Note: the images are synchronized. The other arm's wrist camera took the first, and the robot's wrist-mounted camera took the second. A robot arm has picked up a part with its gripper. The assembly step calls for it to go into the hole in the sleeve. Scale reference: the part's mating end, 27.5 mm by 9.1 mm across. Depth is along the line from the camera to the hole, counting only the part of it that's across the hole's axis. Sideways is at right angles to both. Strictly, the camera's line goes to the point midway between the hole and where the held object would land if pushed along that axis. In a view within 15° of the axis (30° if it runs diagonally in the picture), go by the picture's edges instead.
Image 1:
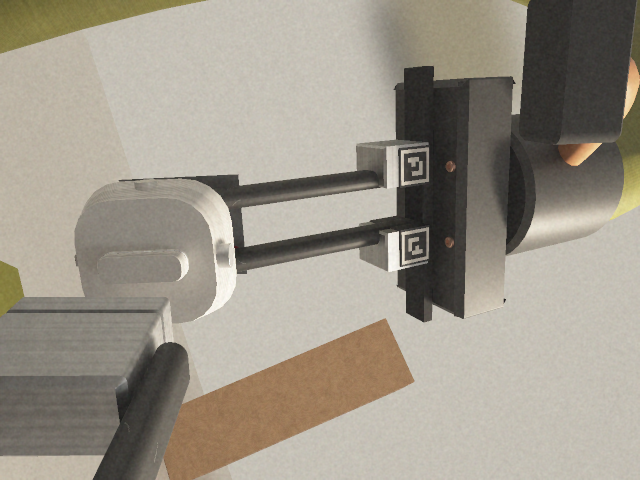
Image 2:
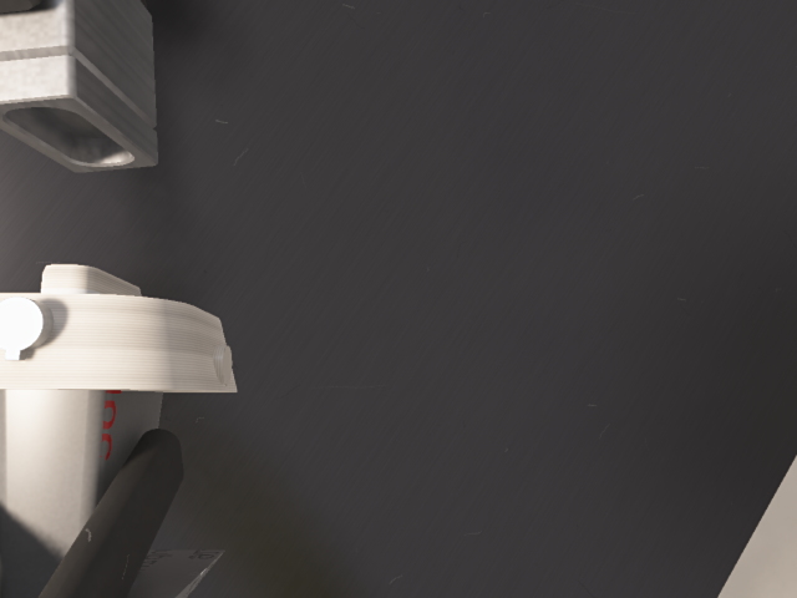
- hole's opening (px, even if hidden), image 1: [100, 329]
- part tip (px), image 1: [139, 270]
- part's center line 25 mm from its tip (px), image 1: [163, 247]
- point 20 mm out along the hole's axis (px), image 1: [124, 296]
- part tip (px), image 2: [96, 278]
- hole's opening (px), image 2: [74, 140]
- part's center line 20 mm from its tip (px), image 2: [89, 384]
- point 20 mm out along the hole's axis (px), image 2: [77, 239]
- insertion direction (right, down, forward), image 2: [-0.08, -0.99, 0.12]
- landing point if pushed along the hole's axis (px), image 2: [92, 133]
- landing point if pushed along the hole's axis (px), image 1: [107, 313]

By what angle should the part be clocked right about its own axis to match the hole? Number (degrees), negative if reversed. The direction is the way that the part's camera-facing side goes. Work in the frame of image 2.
-3

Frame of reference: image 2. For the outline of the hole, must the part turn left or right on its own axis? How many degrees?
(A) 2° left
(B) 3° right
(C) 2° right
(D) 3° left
D

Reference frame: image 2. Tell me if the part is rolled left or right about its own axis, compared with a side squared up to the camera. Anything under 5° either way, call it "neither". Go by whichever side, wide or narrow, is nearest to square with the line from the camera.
left

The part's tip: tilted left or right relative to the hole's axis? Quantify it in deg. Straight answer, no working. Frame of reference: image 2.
5° right

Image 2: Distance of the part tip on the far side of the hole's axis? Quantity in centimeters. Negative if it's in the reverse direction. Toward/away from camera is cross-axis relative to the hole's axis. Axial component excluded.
-0.4

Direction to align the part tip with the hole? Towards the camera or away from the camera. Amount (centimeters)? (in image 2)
0.4 cm away

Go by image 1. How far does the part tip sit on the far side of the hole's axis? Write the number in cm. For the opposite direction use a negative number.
-0.5

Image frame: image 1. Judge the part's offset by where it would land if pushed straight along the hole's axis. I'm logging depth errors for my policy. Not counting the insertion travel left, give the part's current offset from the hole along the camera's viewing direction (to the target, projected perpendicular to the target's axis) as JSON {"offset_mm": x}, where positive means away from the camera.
{"offset_mm": -5}
